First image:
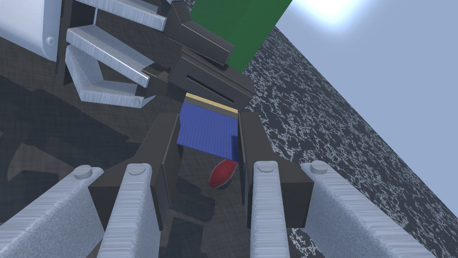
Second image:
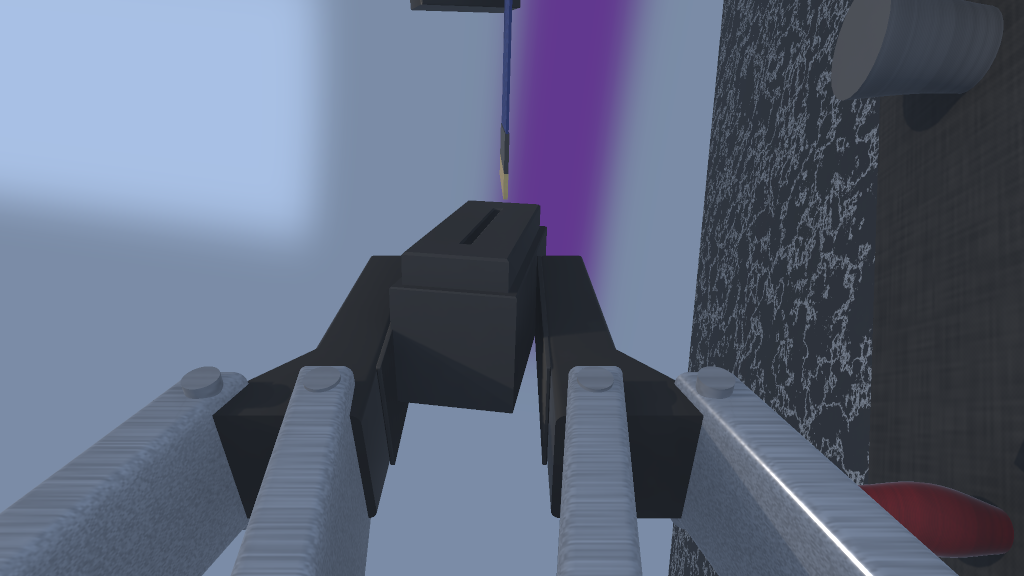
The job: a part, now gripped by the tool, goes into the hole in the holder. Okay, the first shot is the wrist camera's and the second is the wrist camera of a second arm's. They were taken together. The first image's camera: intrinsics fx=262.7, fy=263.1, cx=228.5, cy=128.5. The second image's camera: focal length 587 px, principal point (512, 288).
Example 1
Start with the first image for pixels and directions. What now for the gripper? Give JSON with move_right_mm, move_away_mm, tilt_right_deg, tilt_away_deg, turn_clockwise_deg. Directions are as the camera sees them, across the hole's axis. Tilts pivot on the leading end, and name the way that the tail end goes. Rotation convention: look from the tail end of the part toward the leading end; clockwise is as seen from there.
{"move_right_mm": -1.6, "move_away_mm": -3.8, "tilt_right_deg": 0, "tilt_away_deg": 0, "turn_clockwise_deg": 11}

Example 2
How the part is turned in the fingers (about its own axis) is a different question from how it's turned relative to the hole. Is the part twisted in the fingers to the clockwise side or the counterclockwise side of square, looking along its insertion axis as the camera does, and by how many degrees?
the clockwise side, 21 degrees

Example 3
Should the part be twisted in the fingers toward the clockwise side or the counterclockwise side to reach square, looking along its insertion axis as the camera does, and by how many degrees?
the counterclockwise side, 21 degrees
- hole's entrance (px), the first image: (211, 89)
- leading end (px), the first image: (212, 101)
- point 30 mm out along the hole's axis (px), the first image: (206, 118)
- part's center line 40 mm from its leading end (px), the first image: (206, 147)
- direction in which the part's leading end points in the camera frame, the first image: [0.01, -0.55, 0.83]
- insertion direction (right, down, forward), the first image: [0.01, -0.55, 0.83]
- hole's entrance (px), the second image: (483, 223)
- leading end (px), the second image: (503, 185)
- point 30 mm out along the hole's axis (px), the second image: (486, 42)
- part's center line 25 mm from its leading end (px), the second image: (507, 34)
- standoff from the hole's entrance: 7 mm
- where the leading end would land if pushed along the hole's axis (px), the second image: (502, 221)
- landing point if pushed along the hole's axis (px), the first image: (213, 96)
